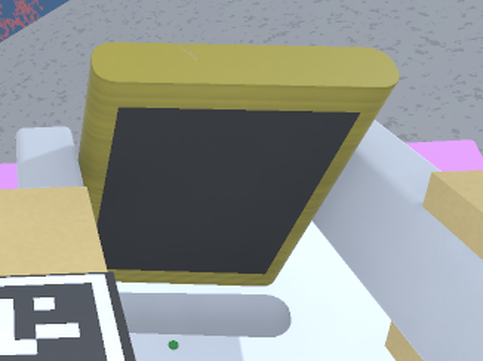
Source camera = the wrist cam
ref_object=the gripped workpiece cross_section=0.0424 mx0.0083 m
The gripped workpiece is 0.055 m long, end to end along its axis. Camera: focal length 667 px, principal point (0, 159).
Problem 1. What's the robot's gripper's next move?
Swing the gripped workpiece's top 14 deg to the left and 14 deg away from the viewer, pivoting on its bottom. Twist it 9 deg clockwise, as seen from its top. Shift the gripped workpiece 2.4 mm toward the viewer. Then push it straight in.
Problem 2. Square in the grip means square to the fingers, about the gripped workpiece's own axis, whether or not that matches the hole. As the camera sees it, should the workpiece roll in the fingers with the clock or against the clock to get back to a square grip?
against the clock
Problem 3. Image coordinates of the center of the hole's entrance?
(174, 313)
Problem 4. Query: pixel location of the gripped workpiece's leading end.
(169, 265)
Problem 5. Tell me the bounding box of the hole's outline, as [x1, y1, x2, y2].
[70, 292, 291, 337]
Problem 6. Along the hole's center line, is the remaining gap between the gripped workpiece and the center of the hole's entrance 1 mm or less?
No
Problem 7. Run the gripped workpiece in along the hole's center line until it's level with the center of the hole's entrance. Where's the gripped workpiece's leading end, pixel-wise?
(174, 304)
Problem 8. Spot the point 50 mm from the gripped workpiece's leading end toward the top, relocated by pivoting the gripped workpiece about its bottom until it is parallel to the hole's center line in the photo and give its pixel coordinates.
(141, 50)
